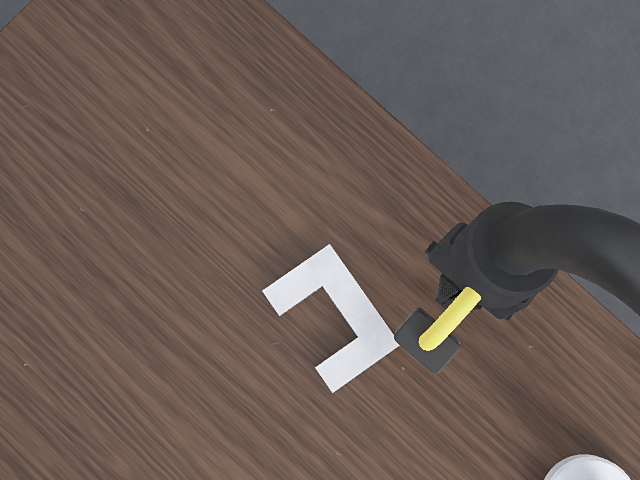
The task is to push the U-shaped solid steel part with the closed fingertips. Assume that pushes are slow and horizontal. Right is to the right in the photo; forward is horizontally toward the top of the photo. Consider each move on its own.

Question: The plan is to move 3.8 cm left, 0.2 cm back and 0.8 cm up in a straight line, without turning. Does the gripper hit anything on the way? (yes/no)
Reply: no

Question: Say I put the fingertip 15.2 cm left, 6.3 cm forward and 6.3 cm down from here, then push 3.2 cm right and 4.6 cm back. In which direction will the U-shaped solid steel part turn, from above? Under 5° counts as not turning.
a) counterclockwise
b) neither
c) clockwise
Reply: b

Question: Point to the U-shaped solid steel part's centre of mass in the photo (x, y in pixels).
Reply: (336, 313)

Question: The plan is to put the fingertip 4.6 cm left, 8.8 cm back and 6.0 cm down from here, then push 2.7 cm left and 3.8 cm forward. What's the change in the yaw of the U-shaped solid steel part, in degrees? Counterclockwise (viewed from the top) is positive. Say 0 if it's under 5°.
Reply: 0

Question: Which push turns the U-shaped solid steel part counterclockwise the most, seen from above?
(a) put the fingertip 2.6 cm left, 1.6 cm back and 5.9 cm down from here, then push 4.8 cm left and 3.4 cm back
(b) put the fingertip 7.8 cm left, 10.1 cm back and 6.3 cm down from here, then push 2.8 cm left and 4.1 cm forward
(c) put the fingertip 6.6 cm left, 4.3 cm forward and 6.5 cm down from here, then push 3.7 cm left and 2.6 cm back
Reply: (c)
